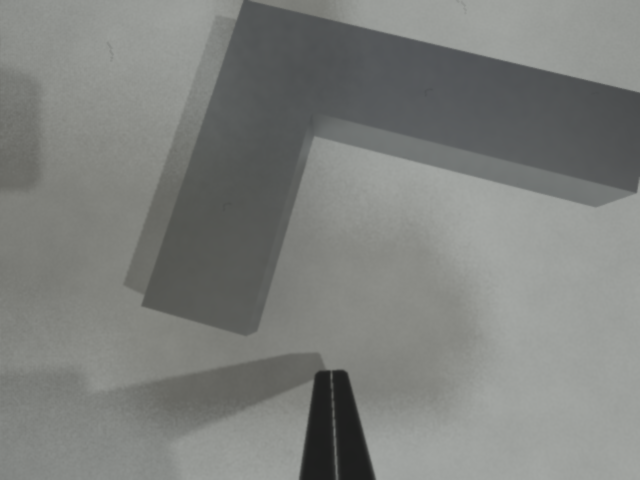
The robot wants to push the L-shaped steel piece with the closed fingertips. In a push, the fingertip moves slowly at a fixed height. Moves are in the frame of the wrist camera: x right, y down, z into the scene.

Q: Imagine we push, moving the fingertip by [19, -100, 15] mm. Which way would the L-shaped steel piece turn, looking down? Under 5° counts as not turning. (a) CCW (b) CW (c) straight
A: a

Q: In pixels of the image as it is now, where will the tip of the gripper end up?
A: [396, 13]

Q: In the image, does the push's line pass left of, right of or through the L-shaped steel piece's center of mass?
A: Right of it

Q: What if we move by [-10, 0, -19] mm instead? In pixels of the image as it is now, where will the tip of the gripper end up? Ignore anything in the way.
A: [285, 408]
